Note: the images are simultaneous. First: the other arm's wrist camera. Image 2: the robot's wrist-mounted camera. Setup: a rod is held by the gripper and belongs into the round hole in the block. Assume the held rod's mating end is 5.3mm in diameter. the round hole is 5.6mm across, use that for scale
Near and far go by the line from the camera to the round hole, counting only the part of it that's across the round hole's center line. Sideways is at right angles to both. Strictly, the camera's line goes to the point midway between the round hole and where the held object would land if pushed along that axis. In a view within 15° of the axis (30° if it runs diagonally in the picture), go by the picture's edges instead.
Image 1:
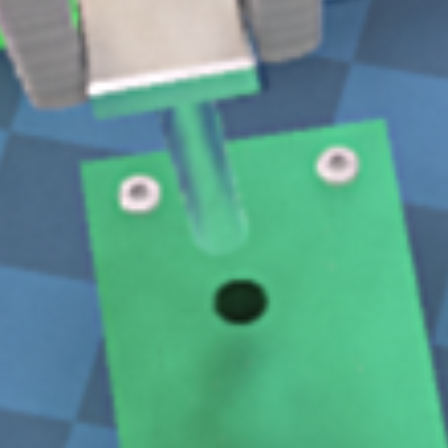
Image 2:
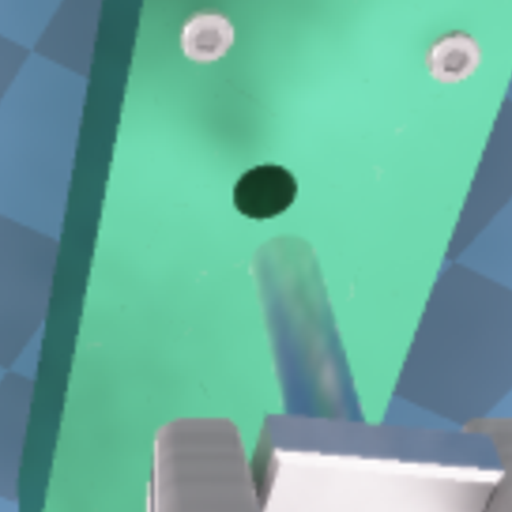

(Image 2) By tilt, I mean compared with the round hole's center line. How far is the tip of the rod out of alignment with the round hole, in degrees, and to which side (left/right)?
2 degrees, right
